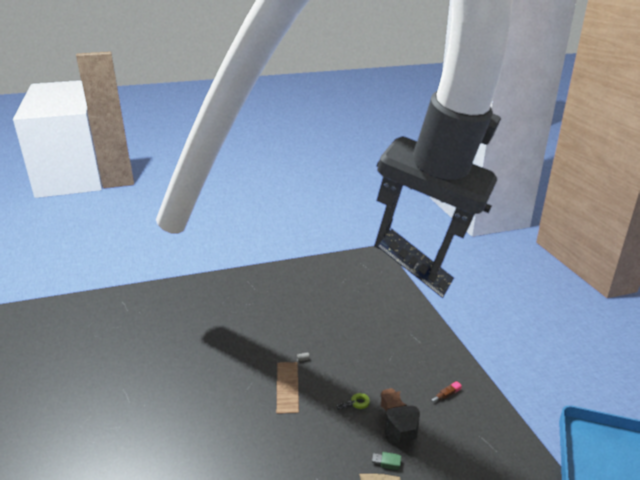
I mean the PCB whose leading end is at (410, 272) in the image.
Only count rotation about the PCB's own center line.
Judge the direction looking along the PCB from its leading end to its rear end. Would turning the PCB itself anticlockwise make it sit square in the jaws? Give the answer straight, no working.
yes
